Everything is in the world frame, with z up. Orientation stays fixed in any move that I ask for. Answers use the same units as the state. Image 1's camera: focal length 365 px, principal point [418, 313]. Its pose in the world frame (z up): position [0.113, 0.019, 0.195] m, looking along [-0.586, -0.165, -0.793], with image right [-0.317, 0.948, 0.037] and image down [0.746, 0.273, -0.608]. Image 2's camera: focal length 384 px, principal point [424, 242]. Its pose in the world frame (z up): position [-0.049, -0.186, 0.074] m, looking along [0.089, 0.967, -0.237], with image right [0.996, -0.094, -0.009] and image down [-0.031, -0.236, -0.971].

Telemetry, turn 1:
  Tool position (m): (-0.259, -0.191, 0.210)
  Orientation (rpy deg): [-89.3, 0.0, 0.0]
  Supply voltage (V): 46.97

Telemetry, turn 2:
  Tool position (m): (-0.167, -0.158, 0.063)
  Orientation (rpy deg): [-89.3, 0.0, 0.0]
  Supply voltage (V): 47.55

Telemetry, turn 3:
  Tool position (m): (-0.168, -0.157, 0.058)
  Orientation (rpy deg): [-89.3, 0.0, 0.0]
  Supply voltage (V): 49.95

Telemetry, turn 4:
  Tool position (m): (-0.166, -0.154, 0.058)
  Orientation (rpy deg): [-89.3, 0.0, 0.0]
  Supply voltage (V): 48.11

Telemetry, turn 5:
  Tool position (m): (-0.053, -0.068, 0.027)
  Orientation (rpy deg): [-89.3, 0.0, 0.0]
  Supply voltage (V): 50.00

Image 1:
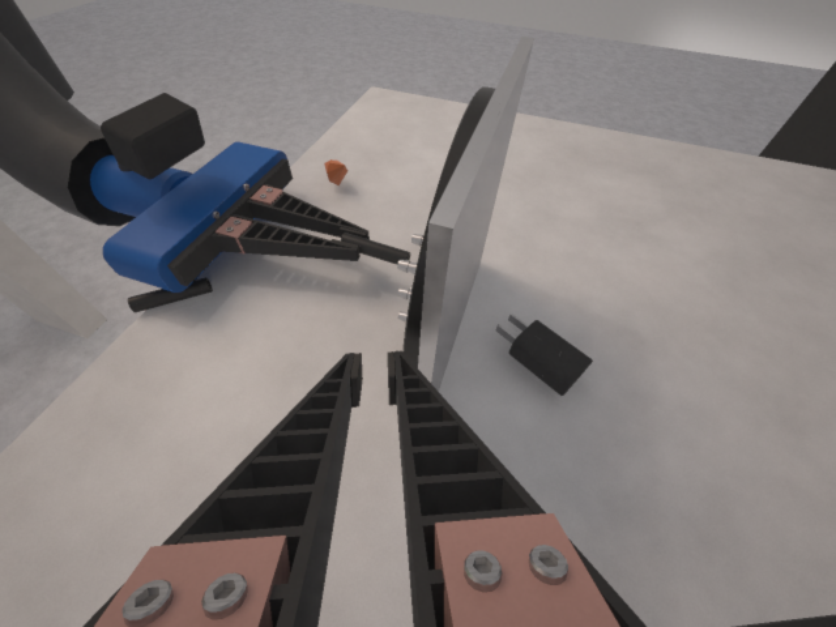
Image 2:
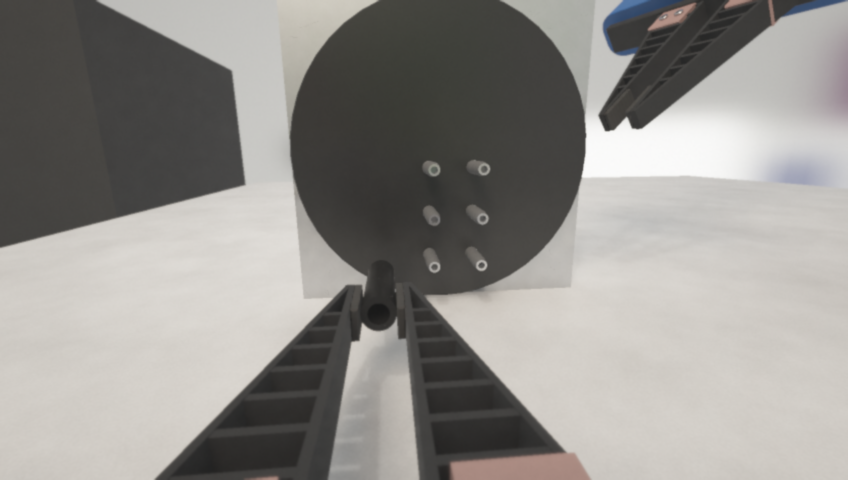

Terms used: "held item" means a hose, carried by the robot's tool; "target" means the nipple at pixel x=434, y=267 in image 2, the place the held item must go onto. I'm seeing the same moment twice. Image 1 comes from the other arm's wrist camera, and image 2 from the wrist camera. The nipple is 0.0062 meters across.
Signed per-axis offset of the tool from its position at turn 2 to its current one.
(0.114, 0.090, -0.036)
